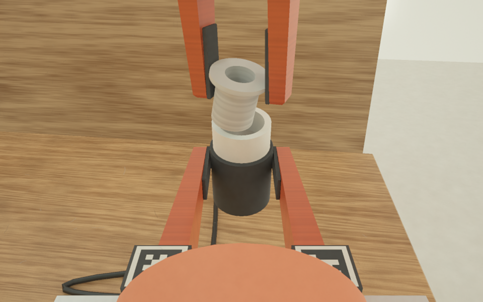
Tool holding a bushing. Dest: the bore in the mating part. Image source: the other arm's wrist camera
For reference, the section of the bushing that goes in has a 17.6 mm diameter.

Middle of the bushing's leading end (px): (232, 117)
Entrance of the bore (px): (241, 121)
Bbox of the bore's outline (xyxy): [218, 108, 264, 135]
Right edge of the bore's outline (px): (264, 121)
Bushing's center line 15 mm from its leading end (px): (237, 88)
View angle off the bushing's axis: 53°
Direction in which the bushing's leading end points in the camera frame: [-0.16, 0.73, 0.67]
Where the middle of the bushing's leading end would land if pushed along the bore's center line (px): (232, 124)
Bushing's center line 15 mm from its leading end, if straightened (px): (231, 86)
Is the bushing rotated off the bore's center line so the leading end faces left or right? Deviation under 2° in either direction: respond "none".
Left
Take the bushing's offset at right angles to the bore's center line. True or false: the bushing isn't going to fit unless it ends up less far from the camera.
False
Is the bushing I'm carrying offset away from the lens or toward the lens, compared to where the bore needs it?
It's offset toward the lens.
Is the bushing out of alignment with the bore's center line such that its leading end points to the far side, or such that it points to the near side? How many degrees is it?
3° to the far side
